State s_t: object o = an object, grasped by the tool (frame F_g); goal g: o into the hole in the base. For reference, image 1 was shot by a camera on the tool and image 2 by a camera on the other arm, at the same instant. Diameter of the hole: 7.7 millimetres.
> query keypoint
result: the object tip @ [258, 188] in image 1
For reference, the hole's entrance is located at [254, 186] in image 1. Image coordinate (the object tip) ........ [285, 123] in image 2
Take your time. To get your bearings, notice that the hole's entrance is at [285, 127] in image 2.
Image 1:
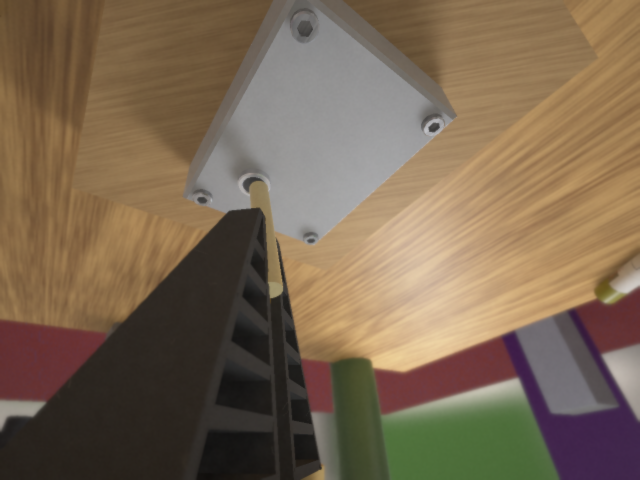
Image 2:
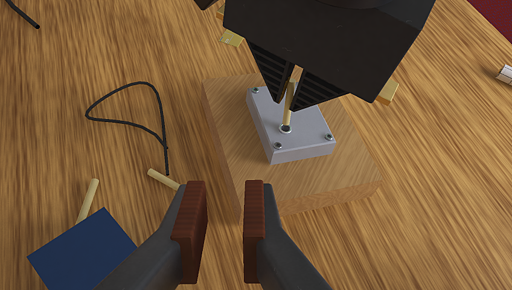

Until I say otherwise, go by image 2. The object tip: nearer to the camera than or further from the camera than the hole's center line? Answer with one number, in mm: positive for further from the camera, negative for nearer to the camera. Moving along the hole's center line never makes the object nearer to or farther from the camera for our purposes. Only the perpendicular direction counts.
+2.4
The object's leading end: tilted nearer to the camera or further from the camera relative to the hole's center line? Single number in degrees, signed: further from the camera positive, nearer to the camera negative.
-10
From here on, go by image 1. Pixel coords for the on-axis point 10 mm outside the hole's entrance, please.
[252, 208]
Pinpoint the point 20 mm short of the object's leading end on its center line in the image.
[263, 229]
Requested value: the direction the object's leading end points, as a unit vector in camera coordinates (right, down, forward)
[-0.19, -0.70, 0.69]
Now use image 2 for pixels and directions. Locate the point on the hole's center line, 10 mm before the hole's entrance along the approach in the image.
[287, 120]
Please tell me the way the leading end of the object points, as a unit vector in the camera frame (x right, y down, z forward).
[-0.06, 0.75, 0.66]
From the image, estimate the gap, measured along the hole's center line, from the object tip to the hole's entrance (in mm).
3.1
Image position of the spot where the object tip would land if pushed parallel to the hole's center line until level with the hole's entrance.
[285, 125]
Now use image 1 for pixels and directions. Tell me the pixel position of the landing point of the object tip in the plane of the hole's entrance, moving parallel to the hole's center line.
[259, 182]
